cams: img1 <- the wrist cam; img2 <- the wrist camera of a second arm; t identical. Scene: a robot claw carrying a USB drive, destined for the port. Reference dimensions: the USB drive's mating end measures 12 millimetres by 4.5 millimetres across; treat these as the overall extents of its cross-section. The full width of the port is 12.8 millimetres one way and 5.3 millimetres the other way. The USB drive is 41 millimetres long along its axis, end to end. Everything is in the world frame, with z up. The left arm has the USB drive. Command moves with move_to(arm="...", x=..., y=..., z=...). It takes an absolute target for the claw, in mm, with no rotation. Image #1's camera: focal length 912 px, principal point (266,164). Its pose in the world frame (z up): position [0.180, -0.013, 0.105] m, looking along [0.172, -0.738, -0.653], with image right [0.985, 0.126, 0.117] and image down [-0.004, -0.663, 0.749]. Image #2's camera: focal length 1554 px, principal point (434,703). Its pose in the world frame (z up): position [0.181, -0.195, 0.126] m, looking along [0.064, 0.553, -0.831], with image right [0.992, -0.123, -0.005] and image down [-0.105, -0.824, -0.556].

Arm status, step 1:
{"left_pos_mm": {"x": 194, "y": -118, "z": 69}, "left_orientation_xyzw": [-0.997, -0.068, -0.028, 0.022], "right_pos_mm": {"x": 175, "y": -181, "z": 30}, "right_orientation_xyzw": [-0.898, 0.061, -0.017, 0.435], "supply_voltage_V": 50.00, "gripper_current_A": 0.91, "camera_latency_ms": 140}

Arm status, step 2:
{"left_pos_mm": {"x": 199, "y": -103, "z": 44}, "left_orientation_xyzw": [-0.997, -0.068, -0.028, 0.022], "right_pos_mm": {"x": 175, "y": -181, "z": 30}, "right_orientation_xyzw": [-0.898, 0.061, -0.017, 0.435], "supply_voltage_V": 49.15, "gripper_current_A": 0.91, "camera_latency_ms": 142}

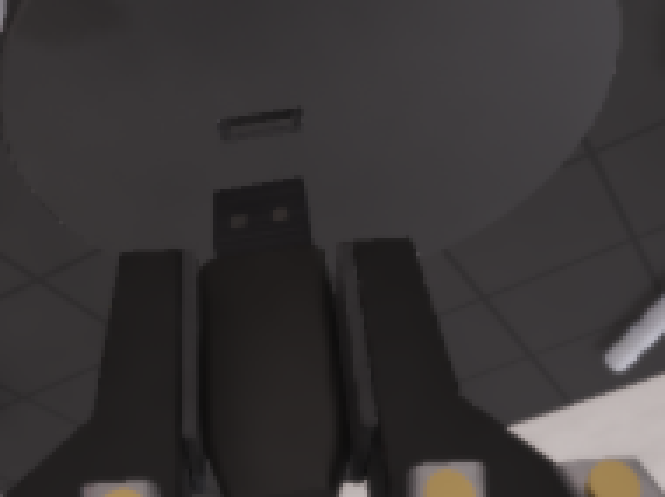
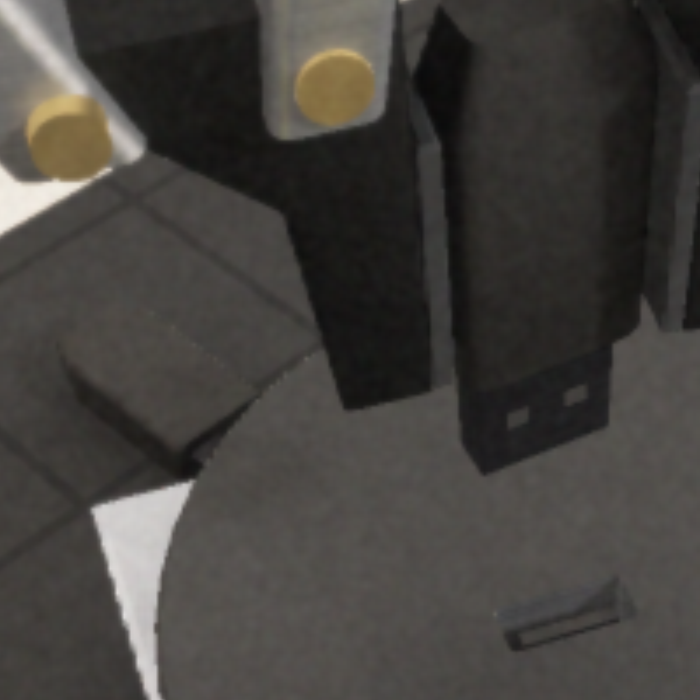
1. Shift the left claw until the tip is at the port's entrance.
move_to(arm="left", x=202, y=-109, z=26)
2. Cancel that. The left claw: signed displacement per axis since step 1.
{"x": 5, "y": 15, "z": -25}
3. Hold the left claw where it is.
move_to(arm="left", x=199, y=-103, z=44)
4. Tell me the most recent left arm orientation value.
[-0.997, -0.068, -0.028, 0.022]
